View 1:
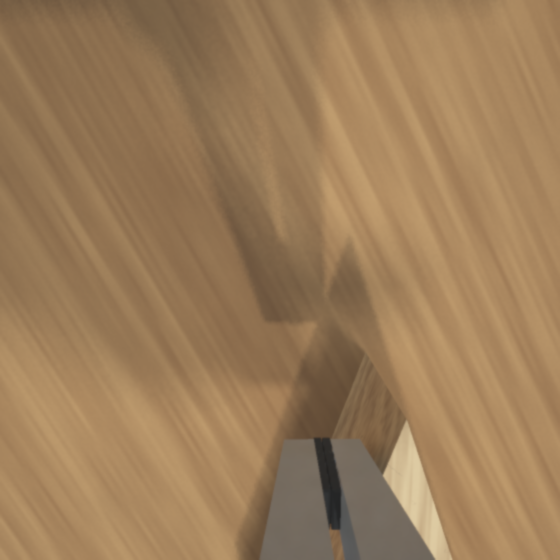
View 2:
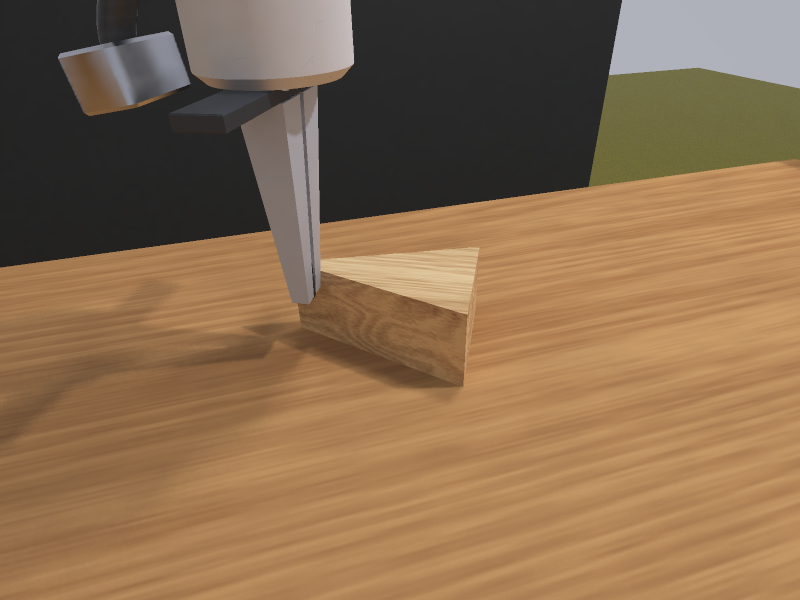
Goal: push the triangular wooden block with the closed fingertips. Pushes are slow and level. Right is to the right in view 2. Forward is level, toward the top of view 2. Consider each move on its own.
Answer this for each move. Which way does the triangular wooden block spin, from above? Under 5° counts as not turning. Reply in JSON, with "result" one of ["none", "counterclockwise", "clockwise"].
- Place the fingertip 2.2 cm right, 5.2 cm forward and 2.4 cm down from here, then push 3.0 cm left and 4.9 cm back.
{"result": "counterclockwise"}
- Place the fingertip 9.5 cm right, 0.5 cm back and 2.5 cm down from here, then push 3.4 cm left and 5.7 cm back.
{"result": "clockwise"}
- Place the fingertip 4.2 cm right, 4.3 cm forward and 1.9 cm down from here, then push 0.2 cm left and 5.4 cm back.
{"result": "counterclockwise"}
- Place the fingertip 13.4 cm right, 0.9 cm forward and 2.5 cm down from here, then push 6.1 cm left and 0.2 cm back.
{"result": "none"}
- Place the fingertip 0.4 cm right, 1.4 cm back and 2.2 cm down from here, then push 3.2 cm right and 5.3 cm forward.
{"result": "clockwise"}
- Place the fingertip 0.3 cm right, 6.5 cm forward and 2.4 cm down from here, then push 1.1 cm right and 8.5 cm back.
{"result": "counterclockwise"}
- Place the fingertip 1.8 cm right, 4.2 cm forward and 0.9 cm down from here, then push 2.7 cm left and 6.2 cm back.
{"result": "counterclockwise"}
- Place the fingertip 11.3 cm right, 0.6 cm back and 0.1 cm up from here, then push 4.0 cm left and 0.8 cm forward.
{"result": "none"}
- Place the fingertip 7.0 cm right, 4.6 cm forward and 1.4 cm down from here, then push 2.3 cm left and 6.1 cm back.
{"result": "clockwise"}
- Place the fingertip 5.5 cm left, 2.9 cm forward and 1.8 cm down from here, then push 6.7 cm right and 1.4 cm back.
{"result": "none"}
